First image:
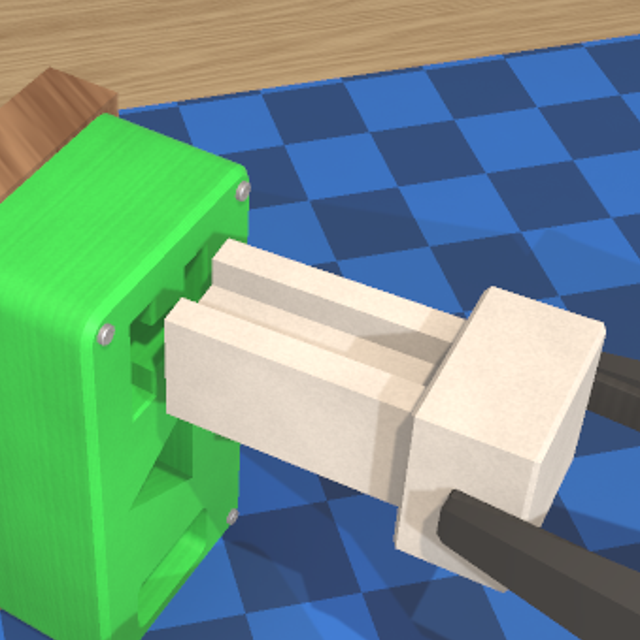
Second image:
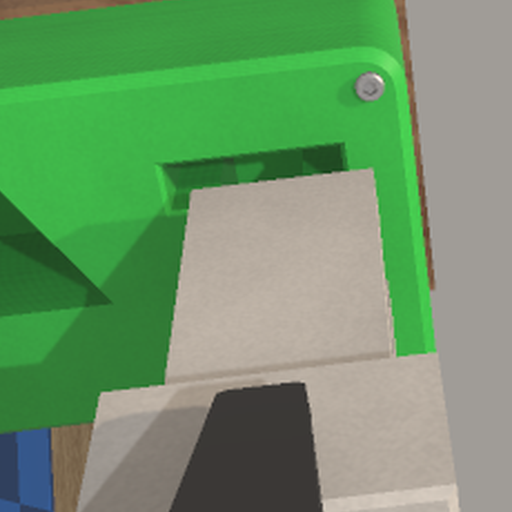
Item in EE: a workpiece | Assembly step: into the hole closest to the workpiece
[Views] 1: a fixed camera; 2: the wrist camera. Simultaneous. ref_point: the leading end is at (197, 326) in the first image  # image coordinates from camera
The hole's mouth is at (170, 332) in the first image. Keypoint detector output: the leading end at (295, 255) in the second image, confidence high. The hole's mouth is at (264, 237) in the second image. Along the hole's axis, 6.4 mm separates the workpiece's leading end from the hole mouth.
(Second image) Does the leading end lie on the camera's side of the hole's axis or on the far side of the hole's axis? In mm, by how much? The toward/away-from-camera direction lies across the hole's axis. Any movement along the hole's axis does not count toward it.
camera's side, 0.6 mm
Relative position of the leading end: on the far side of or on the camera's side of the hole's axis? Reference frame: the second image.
camera's side
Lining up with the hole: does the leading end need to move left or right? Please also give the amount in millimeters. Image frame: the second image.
left, 5.0 mm
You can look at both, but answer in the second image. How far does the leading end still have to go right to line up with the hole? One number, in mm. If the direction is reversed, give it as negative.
-5.0
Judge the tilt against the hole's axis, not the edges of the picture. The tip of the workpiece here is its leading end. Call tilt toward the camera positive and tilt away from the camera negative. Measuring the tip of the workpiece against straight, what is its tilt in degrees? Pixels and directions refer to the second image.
+4°
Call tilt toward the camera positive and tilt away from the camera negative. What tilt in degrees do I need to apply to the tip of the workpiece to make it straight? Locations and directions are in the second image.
-4°
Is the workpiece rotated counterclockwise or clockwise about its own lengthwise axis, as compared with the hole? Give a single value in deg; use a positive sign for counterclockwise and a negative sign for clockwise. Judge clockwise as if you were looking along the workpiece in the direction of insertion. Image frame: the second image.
0
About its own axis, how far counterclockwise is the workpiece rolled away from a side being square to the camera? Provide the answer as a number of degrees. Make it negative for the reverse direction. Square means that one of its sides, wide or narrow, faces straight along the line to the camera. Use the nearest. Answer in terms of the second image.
9
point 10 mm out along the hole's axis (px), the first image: (211, 351)
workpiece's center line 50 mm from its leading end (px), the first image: (427, 412)
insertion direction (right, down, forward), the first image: [-0.82, -0.37, 0.44]
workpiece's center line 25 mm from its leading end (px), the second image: (295, 353)
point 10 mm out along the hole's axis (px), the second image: (261, 268)
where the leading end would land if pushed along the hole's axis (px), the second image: (296, 236)
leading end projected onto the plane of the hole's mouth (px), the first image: (171, 314)
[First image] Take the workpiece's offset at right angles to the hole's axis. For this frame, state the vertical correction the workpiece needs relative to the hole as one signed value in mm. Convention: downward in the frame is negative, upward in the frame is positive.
-3.6 mm
